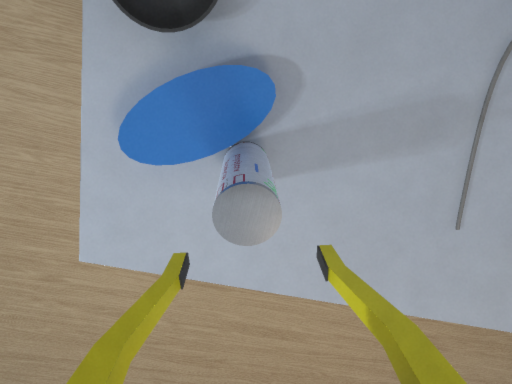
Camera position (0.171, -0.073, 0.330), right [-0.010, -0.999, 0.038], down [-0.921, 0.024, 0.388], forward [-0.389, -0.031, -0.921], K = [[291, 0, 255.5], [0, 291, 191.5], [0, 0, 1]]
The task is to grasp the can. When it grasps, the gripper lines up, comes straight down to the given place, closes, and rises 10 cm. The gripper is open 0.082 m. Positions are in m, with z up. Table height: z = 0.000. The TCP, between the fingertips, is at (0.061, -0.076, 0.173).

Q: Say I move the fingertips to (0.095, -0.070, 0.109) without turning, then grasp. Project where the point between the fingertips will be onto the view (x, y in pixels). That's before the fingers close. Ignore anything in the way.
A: (242, 172)

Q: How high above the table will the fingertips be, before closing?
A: 0.109 m

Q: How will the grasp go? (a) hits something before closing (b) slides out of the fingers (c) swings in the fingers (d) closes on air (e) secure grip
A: b
